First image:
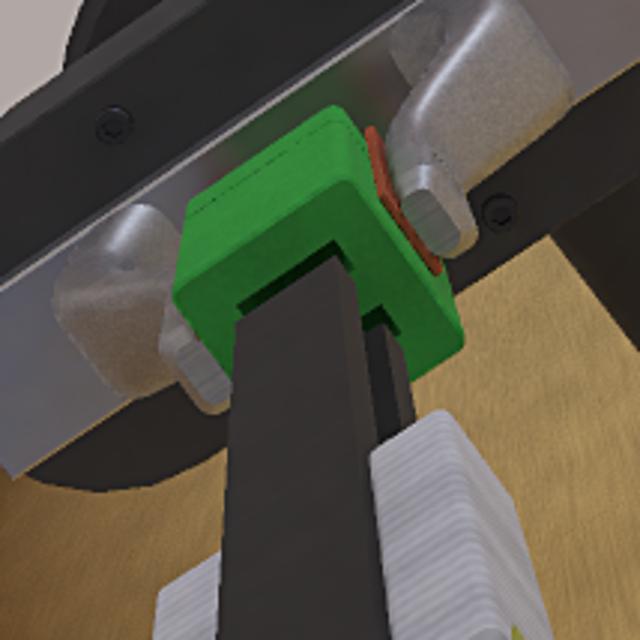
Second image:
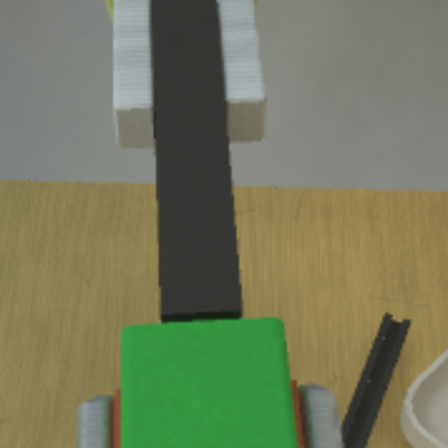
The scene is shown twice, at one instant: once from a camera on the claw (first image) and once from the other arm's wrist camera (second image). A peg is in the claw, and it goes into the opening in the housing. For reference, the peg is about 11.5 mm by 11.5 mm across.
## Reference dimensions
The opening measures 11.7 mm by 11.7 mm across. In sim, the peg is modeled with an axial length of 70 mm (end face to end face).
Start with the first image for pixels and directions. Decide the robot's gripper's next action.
It's lined up and straight, so push it straight in.
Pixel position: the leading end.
(319, 336)
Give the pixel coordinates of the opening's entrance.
(319, 319)
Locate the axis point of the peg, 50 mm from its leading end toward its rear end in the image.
(338, 597)
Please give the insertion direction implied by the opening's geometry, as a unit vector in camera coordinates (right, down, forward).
[-0.01, -0.20, 0.98]
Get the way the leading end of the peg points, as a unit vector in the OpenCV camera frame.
[-0.01, -0.20, 0.98]
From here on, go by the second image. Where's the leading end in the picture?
(202, 336)
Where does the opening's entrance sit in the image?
(204, 365)
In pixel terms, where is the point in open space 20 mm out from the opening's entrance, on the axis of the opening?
(198, 256)
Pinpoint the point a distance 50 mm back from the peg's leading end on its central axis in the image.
(189, 97)
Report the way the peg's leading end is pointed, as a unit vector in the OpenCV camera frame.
[0.04, 0.84, -0.54]
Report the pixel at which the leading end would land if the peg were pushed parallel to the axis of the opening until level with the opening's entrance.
(204, 365)
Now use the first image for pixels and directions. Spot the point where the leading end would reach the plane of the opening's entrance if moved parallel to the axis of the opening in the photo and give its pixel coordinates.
(318, 318)
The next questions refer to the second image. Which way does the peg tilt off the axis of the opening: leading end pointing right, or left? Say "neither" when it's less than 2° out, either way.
neither
